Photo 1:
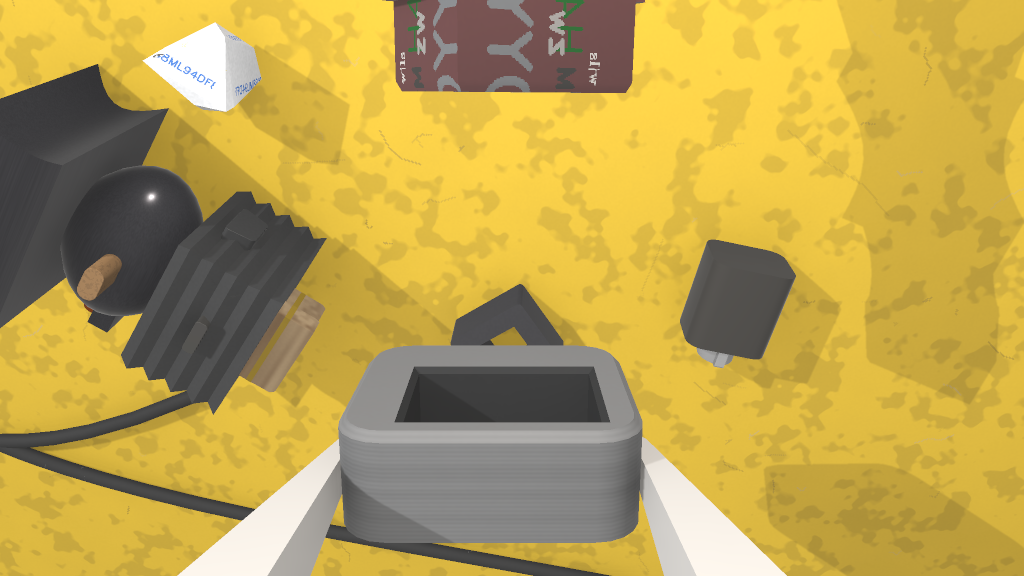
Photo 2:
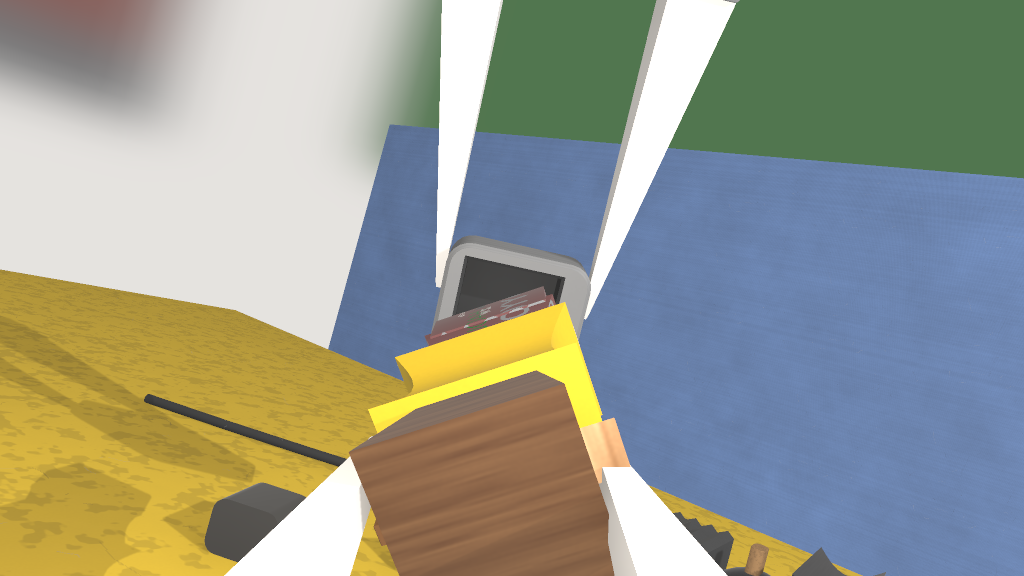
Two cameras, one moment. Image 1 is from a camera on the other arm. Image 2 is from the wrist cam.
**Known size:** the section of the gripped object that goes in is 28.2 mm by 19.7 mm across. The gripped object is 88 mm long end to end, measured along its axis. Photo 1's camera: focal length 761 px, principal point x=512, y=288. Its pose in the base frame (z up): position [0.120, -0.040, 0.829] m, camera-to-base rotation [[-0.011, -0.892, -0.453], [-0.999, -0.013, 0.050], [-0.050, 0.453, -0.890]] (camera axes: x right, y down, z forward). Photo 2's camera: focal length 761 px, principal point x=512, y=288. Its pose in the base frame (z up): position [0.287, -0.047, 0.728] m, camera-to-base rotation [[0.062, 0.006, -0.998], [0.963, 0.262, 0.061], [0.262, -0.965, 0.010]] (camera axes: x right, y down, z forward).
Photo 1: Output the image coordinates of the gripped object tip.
x=512, y=92
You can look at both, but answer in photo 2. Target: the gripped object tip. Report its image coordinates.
x=502, y=338
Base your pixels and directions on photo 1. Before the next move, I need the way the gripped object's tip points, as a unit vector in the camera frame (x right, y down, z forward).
[-0.01, 0.97, 0.25]
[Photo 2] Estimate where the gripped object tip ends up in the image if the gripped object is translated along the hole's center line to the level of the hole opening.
x=503, y=296
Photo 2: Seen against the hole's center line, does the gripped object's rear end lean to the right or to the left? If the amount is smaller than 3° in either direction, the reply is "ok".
ok
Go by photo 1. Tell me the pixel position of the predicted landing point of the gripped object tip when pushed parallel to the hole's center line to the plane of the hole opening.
x=512, y=396
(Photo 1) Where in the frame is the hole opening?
x=503, y=392
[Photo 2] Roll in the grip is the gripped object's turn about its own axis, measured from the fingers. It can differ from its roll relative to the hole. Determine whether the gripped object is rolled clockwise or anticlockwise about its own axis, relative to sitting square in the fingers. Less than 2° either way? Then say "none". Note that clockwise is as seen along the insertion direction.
Anticlockwise
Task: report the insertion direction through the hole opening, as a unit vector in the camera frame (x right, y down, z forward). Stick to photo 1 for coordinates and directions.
[0.00, 0.97, 0.25]
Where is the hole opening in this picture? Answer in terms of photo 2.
x=507, y=302
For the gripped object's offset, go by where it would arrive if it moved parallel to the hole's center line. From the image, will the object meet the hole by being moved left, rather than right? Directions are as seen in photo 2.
No
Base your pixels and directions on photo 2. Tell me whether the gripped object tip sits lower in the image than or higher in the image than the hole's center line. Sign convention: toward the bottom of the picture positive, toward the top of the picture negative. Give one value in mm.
-2
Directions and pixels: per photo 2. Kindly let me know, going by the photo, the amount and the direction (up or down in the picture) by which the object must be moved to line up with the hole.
Down, 2 mm
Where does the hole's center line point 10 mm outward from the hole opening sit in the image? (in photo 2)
x=507, y=310
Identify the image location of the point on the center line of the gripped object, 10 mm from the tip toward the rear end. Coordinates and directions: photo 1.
x=513, y=19
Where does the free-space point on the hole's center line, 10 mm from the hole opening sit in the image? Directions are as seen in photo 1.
x=503, y=333
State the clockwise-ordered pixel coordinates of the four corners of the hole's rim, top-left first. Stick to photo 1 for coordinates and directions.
x=418, y=368, x=588, y=368, x=602, y=419, x=401, y=419
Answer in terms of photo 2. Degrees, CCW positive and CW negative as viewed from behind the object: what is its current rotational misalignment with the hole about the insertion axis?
31°
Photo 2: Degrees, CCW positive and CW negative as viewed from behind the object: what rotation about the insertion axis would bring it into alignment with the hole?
-31°
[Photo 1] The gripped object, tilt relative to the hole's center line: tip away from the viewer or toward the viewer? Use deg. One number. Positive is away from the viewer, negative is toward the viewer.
0
